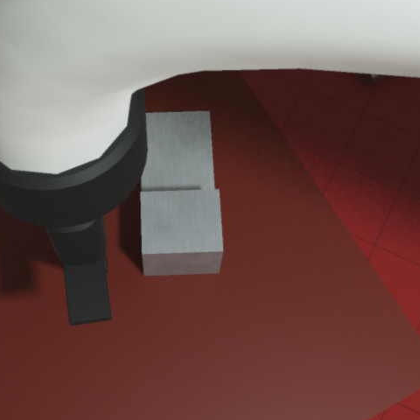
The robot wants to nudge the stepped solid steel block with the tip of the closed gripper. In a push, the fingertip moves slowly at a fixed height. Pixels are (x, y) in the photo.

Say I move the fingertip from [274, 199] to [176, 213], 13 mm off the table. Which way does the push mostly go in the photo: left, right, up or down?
left

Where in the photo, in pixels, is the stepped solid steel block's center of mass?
[179, 211]

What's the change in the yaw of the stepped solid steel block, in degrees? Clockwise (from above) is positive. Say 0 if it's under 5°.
0
